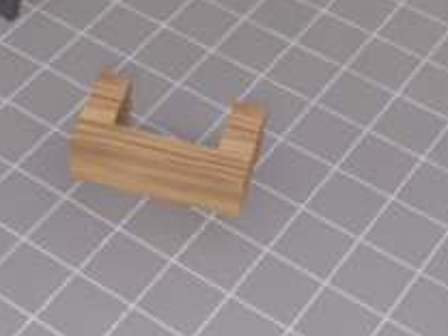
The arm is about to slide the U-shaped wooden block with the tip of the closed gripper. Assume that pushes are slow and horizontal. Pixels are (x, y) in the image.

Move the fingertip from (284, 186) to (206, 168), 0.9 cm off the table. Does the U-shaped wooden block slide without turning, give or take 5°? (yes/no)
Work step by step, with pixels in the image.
In the image, it goes mostly left.
The center of mass is at (165, 151). Projected to the push's height, it's at (164, 158).
The push's line passes through the center of mass.
Pushing left, through the center of mass, slides it with almost no turn.
Answer: yes
